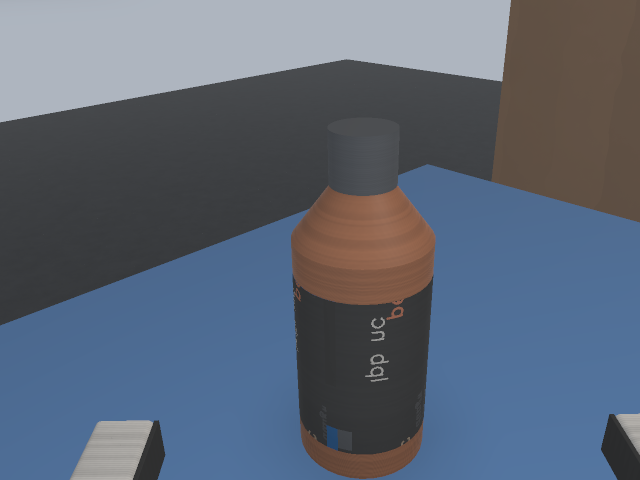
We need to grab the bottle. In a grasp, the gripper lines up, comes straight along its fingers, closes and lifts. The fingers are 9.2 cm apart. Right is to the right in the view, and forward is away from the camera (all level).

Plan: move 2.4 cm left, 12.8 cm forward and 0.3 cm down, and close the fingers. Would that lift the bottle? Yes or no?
No

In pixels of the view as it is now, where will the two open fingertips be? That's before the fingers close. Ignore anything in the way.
[179, 212] and [406, 207]

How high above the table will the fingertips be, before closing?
12.3 cm

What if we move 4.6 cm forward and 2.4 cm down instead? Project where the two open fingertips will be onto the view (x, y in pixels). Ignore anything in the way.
[210, 382] and [521, 378]

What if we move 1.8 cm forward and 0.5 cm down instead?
[183, 398] and [567, 393]

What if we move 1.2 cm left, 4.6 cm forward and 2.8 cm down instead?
[173, 395] and [481, 390]

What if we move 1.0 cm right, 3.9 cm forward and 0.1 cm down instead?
[234, 334] and [578, 328]

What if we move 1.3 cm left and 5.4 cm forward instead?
[163, 302] and [480, 297]
